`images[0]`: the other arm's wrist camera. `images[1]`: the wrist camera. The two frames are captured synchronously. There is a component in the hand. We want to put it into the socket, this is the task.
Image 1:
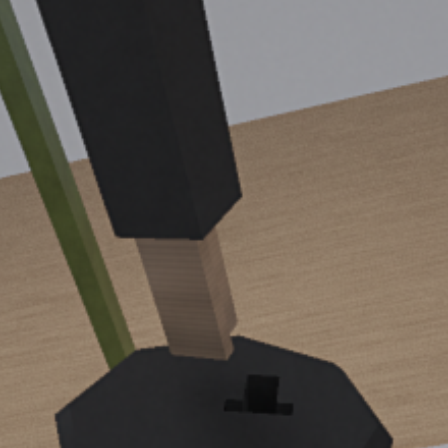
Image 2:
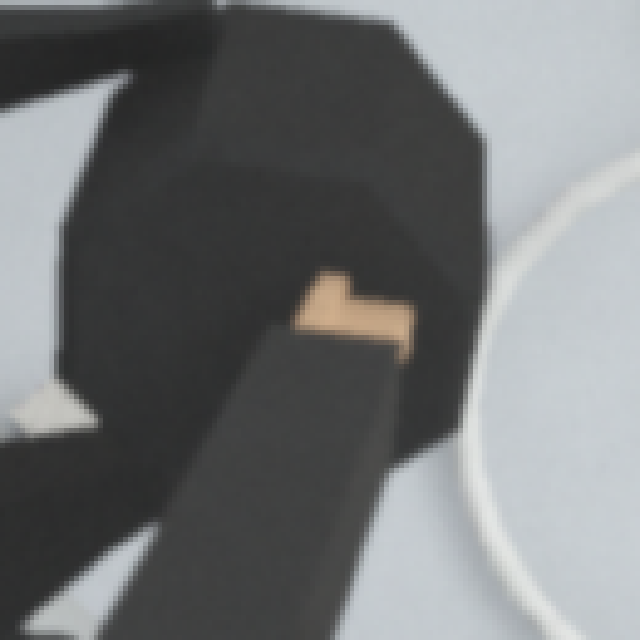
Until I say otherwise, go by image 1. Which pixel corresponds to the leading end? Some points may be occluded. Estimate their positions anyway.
[212, 340]
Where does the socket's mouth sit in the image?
[260, 393]
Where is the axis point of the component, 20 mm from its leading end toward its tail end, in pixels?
[162, 150]
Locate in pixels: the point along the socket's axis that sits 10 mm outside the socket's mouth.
[263, 307]
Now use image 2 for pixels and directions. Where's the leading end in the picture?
[364, 321]
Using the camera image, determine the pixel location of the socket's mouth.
[328, 372]
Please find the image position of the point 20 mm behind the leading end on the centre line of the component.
[314, 436]
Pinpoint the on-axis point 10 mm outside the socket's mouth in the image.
[319, 448]
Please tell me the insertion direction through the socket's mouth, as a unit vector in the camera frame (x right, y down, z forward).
[0.08, -0.60, 0.80]
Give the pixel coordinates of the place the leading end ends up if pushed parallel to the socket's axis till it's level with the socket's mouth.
[366, 297]
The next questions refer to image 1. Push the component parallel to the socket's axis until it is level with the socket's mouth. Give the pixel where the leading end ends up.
[213, 366]
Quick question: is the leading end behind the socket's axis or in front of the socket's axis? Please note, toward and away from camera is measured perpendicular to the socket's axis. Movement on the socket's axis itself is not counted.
Behind
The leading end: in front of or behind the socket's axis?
Behind
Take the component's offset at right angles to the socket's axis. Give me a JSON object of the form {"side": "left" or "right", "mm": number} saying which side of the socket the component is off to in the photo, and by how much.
{"side": "left", "mm": 5}
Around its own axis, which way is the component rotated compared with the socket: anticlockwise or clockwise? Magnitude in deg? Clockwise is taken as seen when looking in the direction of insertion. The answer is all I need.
Clockwise, 19°
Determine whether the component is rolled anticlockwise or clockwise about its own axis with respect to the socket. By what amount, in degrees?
Clockwise, 19°
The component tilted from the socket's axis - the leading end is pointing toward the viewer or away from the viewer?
Away
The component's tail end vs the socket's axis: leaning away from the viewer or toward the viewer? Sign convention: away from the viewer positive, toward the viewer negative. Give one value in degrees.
-2
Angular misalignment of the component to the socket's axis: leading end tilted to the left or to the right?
Right
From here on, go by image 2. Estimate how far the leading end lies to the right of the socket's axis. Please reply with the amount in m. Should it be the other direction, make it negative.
0.002
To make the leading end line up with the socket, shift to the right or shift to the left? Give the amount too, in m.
Left, 0.002 m
